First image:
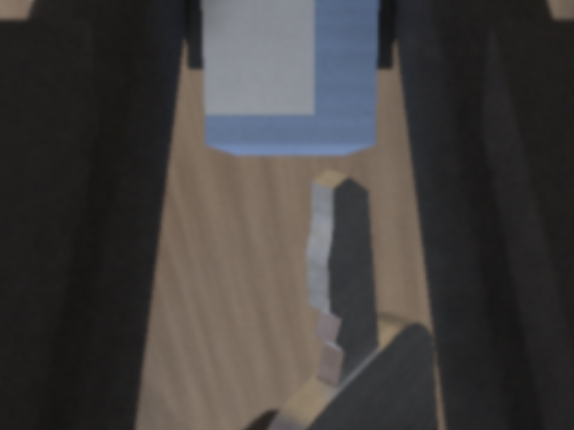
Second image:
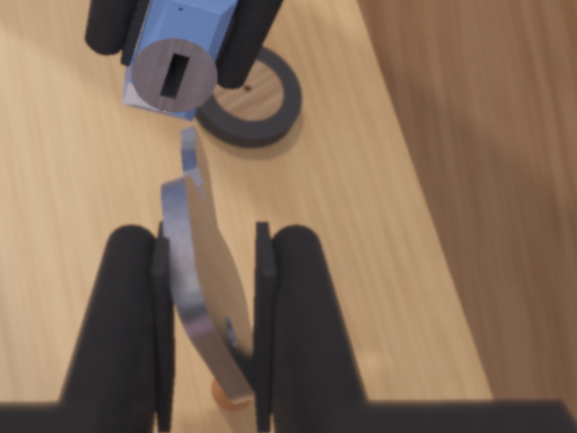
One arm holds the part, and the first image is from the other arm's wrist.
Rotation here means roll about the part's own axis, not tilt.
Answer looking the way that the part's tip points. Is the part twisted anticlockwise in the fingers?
yes
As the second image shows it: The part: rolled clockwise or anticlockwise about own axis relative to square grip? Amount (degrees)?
anticlockwise, 20°
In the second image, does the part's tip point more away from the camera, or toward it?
away
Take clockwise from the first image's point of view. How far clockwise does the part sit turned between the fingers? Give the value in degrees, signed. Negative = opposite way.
20
